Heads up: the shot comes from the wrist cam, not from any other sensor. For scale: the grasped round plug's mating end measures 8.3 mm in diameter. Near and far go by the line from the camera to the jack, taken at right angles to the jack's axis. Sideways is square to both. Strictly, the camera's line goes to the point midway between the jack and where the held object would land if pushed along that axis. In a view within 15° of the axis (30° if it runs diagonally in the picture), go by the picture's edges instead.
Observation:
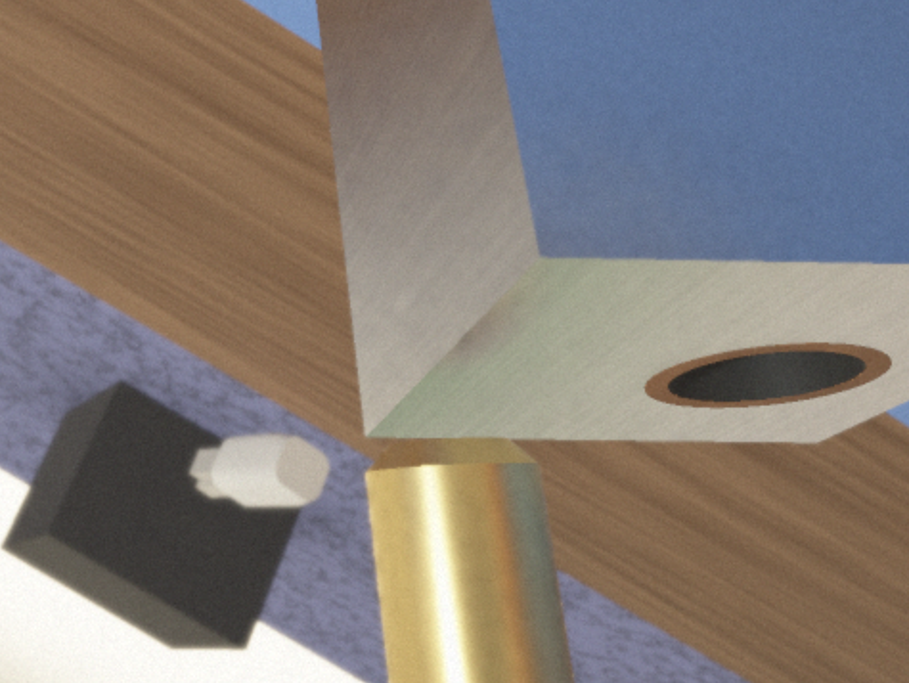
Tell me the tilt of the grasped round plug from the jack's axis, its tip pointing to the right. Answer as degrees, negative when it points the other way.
1
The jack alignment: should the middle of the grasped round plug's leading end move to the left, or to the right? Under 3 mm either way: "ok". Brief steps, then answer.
Tip at (447, 442), jack at (764, 377)
Gap along the axis ≈ 2.7 mm
Pushed straight in, it lands at (439, 386)
Its miss has a component of 321.6 px to the left
Scale that way ≈ 21.21 px/mm
Offset = 321.6 / 21.21 = 15.2 mm
Final answer: right
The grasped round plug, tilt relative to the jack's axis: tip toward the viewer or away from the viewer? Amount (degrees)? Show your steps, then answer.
If it were straight, the grasped round plug would be seen about 77° from end-on
It's seen about 86° from end-on
Its tail end leans 86 - 77 = 9° away from the viewer, so its tip points toward the viewer
Final answer: toward, 9°
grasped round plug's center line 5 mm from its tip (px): (462, 551)
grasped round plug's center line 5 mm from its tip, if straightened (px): (463, 549)
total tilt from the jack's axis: 9°
